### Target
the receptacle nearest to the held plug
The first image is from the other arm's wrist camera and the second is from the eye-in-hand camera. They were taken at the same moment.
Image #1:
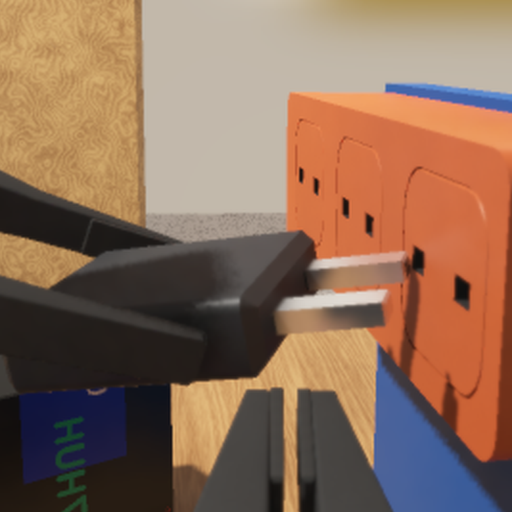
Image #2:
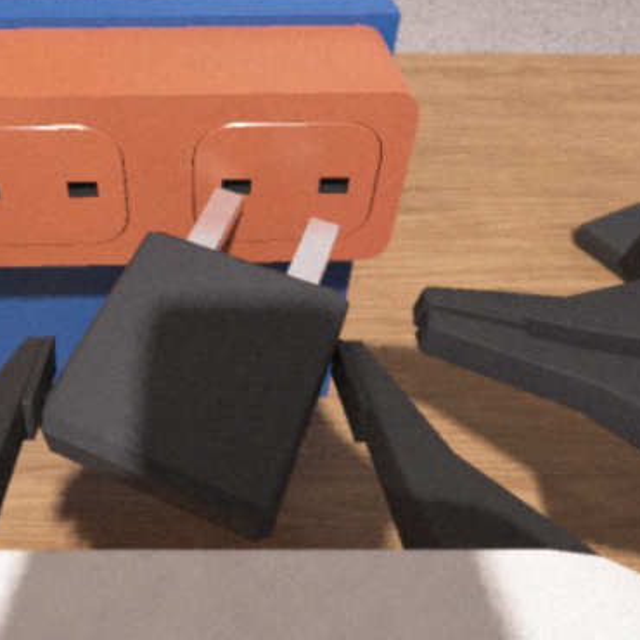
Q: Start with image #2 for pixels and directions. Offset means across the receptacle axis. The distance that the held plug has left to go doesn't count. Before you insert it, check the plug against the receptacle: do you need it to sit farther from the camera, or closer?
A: Closer

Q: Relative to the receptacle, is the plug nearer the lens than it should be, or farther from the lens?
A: Farther

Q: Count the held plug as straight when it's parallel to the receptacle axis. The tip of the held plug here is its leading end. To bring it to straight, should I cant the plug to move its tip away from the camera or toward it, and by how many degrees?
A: Tip away from the camera, 5°

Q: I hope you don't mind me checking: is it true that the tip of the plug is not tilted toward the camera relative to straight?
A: No

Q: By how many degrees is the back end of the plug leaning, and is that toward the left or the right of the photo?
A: 26°, toward the left.

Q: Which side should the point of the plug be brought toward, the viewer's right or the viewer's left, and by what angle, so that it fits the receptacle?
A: The viewer's left, 26°

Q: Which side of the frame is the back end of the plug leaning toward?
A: Left

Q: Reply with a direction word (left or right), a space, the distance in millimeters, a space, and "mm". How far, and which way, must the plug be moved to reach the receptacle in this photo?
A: right 2.8 mm

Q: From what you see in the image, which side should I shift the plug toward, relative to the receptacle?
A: The right

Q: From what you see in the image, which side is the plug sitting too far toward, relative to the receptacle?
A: The left

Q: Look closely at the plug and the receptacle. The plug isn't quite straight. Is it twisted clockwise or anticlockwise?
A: clockwise
